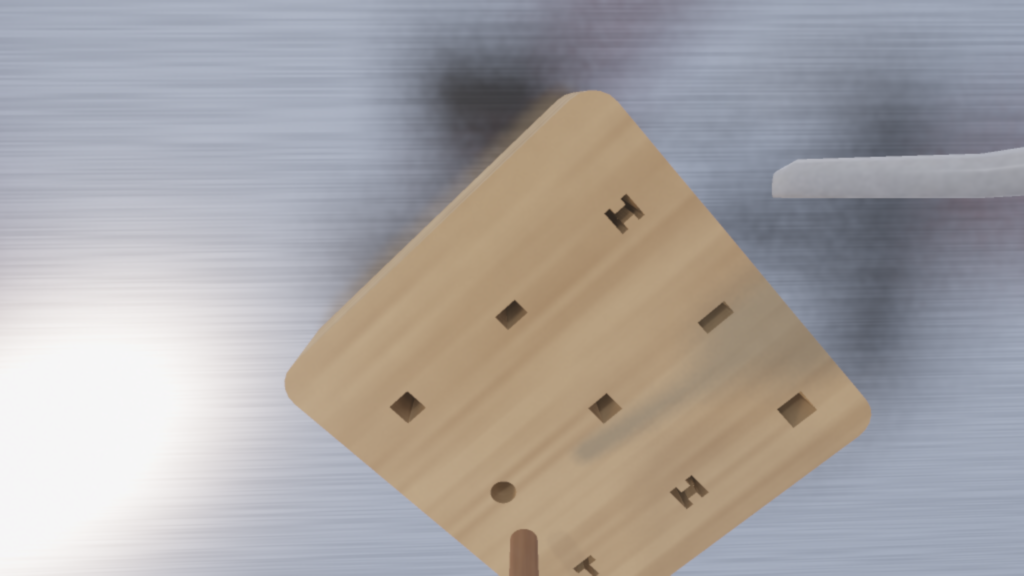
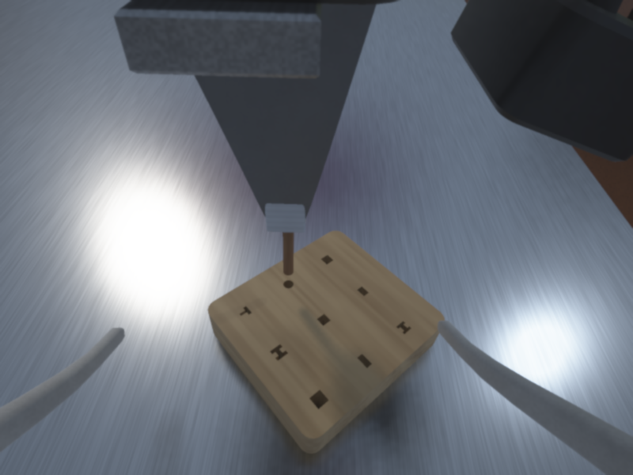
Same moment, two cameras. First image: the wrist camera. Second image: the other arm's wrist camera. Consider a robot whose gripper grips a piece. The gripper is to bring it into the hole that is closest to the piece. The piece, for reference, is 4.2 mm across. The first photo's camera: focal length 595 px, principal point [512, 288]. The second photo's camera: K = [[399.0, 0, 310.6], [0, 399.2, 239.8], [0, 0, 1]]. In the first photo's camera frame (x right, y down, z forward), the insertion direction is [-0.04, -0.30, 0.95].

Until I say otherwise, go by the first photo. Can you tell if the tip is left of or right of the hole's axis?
right

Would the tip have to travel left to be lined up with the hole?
yes

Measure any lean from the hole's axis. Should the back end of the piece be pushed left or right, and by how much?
Right, 3°

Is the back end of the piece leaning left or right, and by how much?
Left, 3°

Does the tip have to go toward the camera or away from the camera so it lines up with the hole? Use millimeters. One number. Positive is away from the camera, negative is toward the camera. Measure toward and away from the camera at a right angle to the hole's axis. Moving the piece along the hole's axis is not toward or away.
+0.1
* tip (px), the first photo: [523, 540]
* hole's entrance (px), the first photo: [503, 492]
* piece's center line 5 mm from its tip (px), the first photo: [523, 564]
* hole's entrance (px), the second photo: [288, 284]
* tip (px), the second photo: [288, 271]
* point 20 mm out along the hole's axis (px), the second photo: [288, 253]
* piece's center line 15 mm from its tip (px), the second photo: [288, 244]
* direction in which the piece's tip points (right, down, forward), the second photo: [-0.04, 0.73, 0.68]
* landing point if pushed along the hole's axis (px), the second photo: [288, 289]
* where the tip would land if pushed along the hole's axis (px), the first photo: [519, 490]
